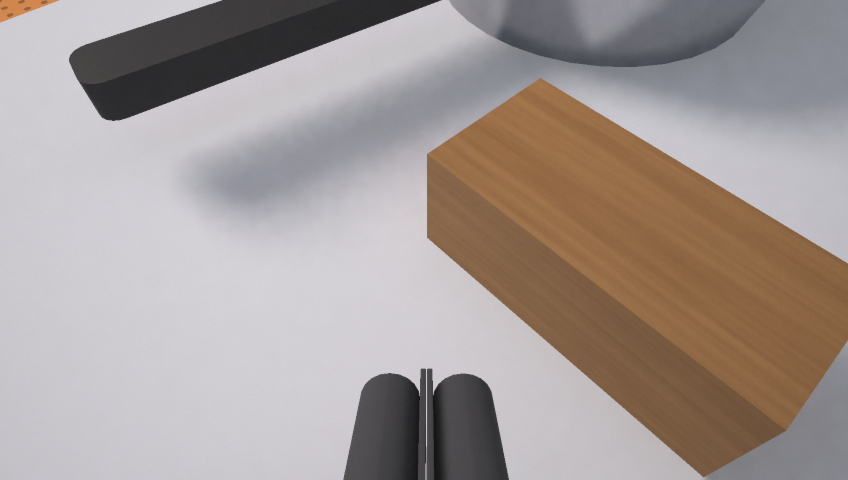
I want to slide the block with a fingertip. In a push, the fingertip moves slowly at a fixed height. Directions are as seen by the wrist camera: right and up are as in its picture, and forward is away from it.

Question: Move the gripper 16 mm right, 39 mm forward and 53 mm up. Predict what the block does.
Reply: It slides, and turns clockwise by about 25° (seen from above).

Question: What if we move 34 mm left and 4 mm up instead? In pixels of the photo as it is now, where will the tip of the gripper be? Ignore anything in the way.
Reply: (262, 395)
